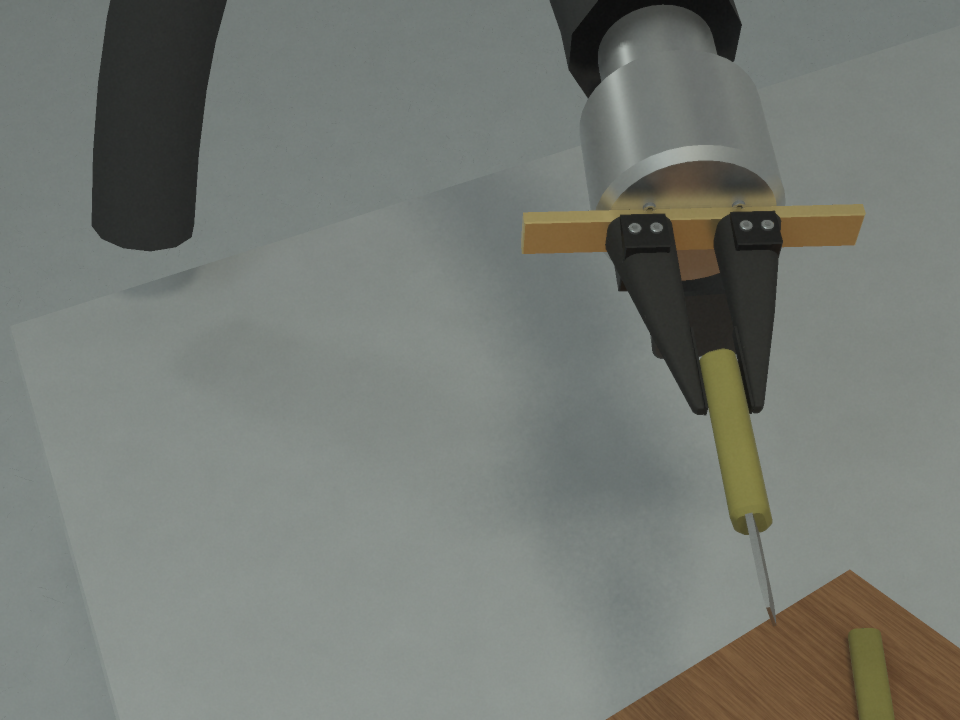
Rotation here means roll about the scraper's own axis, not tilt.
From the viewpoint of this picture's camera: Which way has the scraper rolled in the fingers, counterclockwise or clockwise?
Counterclockwise
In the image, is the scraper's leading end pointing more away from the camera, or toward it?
Toward
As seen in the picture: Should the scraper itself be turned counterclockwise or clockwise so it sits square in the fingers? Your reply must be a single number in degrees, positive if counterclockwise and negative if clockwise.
-20
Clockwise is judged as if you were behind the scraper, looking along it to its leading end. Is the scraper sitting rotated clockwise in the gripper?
Yes
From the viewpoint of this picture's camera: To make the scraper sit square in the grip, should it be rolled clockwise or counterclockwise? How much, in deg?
Clockwise, 20°
